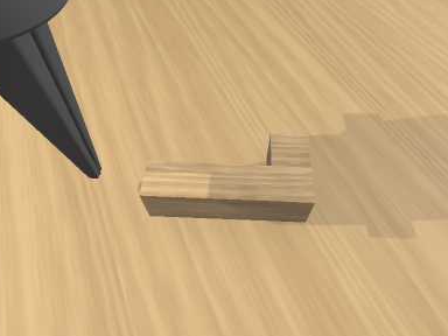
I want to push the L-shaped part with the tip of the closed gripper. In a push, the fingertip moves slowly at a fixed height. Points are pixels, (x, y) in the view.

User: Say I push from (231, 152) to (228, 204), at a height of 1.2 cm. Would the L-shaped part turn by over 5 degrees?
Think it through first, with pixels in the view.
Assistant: In the view, it goes mostly down.
The center of mass is at (241, 185).
The push's line passes left of the center of mass.
Pushing down, left of the center of mass, turns it counterclockwise.
Answer: Yes
